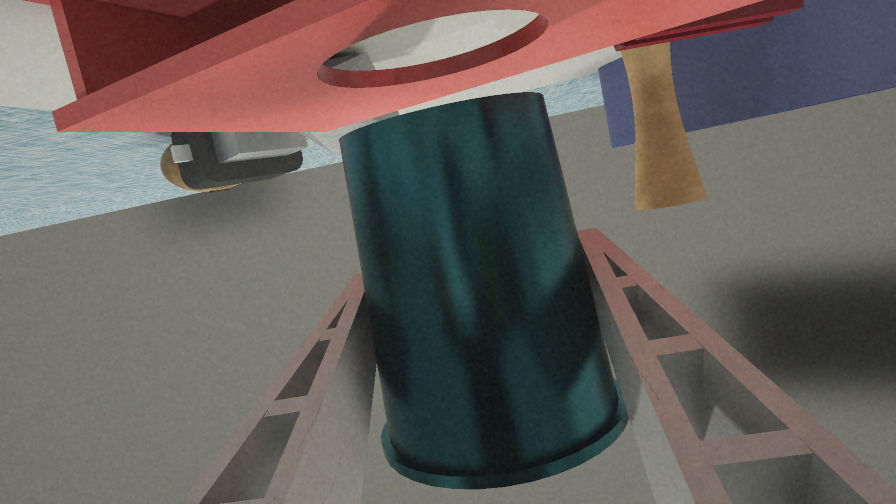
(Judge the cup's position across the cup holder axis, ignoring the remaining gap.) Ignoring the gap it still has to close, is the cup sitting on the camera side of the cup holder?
Yes
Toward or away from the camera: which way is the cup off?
Toward the camera
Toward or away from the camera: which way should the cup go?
Away from the camera
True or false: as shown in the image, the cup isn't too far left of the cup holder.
False
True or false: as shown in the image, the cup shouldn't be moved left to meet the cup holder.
True
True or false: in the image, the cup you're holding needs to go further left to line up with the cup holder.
False
